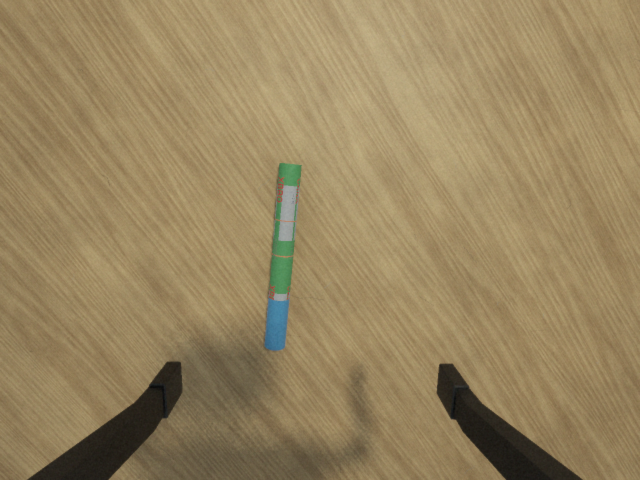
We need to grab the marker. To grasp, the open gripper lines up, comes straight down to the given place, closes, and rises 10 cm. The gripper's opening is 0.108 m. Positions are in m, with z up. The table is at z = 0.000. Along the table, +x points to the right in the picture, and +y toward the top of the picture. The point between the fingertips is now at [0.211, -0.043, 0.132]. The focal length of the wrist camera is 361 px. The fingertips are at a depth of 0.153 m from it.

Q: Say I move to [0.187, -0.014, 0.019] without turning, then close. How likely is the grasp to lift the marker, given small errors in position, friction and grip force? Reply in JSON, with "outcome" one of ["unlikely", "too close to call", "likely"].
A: {"outcome": "unlikely"}
